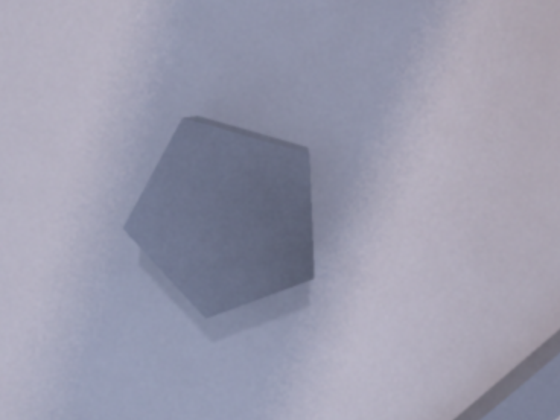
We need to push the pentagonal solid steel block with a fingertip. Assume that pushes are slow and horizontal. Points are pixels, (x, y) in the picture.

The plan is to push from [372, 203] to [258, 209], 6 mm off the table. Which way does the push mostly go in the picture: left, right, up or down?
left

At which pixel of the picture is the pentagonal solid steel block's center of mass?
[231, 214]

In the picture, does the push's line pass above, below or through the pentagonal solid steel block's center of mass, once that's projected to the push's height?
Through it

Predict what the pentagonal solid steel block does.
It slides along with almost no turn.
